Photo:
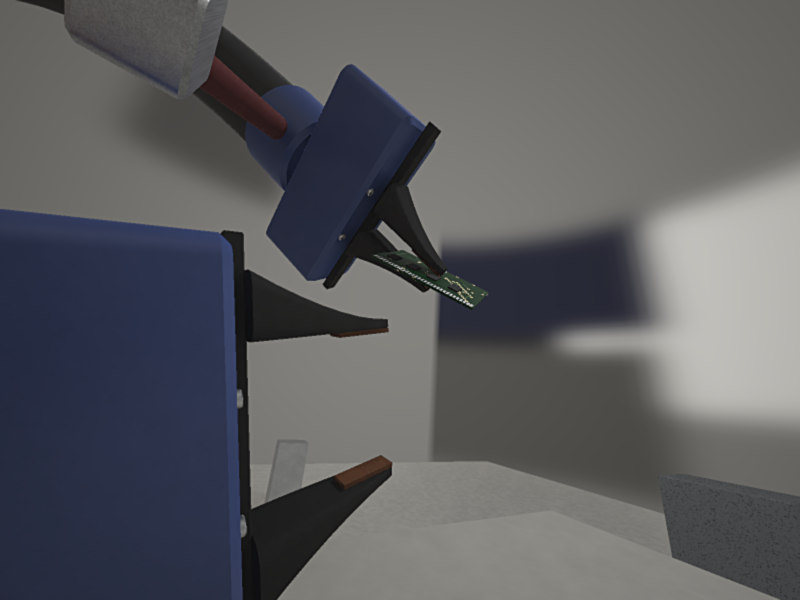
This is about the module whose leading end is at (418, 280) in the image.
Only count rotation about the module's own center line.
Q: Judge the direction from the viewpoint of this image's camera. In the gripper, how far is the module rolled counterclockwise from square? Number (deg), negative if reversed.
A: +18.5

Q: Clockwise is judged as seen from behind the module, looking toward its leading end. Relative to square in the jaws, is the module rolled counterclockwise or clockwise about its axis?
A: Clockwise

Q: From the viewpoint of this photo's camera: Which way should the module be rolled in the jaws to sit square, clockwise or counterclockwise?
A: Clockwise
